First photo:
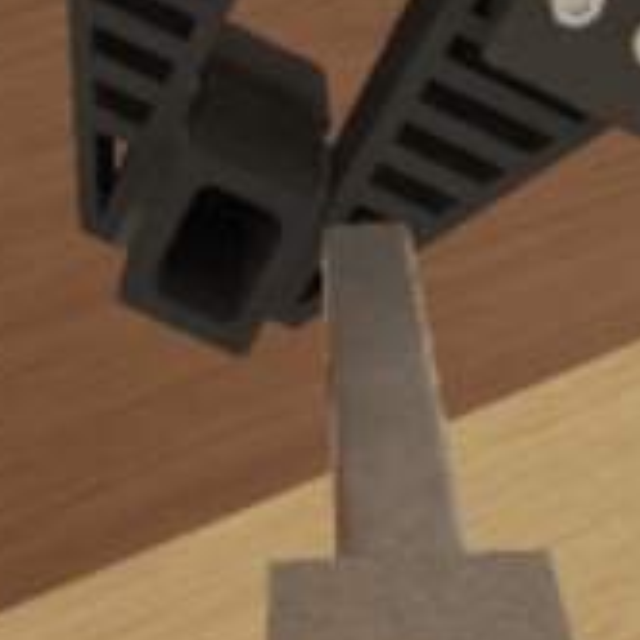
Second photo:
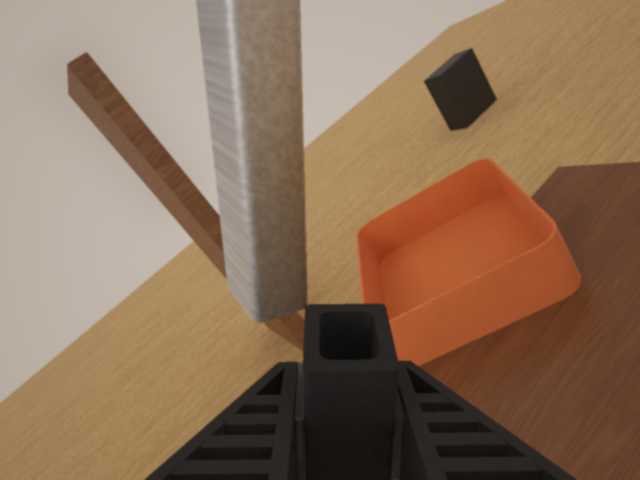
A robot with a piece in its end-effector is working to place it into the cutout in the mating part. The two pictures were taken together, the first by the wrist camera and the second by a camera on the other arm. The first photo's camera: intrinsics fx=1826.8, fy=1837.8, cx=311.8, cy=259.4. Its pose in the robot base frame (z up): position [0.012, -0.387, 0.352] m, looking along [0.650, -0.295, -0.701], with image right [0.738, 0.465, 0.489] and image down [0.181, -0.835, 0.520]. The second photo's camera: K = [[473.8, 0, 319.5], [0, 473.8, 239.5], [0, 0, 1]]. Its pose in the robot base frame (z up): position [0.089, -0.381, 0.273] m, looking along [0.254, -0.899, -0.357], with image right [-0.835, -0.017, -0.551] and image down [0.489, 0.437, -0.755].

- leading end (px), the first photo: (367, 281)
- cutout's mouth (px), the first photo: (217, 255)
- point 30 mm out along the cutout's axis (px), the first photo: (201, 395)
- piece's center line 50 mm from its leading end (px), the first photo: (402, 595)
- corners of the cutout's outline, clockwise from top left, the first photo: (201, 177), (290, 219), (233, 330), (145, 290)
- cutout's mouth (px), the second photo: (347, 333)
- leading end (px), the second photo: (266, 296)
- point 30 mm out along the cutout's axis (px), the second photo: (351, 129)
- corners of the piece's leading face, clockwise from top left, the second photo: (225, 285), (276, 271), (311, 308), (254, 326)
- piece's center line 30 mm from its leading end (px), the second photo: (247, 28)
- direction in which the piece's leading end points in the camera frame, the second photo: [0.01, 0.90, 0.44]
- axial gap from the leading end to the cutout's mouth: 11.2 mm
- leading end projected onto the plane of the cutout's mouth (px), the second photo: (271, 367)
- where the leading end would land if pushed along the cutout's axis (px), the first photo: (362, 236)

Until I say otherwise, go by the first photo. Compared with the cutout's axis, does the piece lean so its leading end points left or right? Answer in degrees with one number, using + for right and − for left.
0

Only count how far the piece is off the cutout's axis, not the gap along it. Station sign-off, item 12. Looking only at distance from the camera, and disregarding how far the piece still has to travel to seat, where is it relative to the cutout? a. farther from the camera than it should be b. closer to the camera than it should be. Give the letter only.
b

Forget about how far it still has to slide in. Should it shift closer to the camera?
No

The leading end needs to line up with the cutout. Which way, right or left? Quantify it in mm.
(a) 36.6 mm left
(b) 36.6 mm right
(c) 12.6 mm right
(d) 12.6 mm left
d

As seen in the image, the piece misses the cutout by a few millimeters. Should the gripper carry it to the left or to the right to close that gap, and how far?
To the left, 12.6 mm

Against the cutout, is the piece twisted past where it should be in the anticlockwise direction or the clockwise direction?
anticlockwise

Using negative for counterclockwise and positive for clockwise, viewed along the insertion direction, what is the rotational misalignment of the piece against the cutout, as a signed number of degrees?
-29°
